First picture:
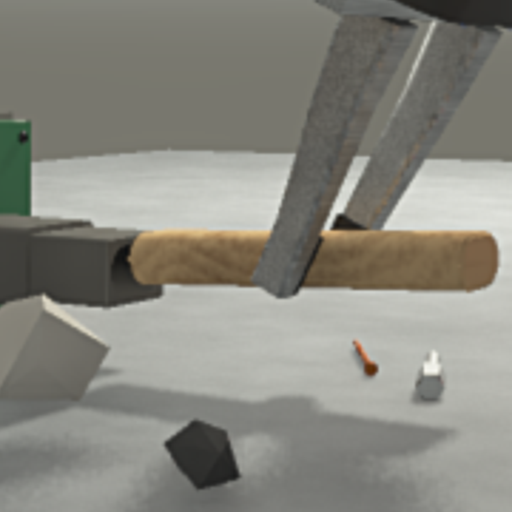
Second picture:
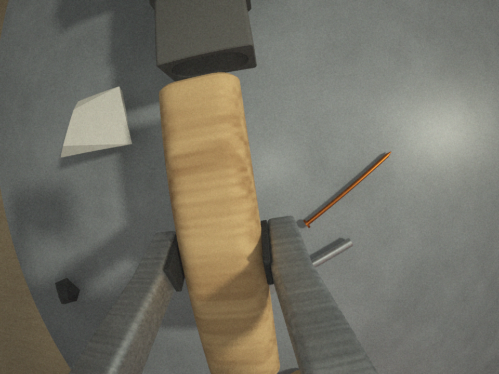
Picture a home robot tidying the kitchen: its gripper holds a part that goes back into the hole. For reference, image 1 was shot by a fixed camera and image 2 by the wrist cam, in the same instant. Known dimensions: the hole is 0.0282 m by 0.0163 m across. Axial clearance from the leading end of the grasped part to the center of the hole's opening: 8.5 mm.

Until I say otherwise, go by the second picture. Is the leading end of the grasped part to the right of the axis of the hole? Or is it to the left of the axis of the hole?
Left
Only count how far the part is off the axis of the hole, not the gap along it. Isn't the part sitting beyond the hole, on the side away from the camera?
No
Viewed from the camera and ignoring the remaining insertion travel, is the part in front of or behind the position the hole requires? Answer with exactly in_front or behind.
in_front
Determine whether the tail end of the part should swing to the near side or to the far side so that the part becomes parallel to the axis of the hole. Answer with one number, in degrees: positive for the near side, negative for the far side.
-3.1
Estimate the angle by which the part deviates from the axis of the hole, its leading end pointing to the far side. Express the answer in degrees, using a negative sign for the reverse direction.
3.1
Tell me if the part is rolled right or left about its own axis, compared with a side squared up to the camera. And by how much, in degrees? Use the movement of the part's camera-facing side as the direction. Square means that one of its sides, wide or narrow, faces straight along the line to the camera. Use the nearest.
13.5 degrees left
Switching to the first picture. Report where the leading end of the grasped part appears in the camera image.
(152, 256)
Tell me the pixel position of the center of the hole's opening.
(136, 269)
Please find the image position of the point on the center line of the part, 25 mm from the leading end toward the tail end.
(222, 257)
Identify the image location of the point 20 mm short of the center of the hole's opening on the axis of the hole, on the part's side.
(190, 273)
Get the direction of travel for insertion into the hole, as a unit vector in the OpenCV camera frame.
[-0.85, -0.12, 0.52]
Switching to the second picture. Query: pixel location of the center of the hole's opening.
(209, 65)
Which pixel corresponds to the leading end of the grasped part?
(198, 84)
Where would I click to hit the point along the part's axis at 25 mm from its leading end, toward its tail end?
(207, 157)
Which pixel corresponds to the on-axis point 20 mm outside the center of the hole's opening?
(216, 117)
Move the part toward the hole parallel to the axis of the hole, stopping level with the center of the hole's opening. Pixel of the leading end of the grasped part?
(196, 62)
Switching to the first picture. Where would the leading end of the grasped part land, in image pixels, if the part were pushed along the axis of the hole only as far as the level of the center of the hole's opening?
(129, 254)
